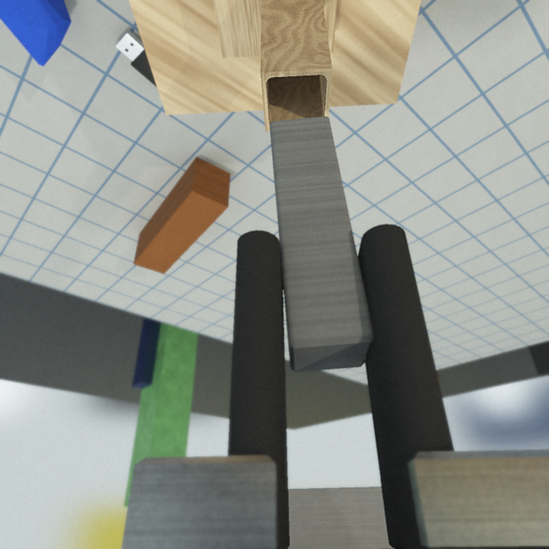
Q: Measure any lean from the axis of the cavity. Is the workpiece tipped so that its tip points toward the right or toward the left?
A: Its tip points toward the left.
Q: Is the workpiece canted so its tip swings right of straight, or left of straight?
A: Left
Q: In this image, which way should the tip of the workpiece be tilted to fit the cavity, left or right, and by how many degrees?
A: Right, 3.0 degrees
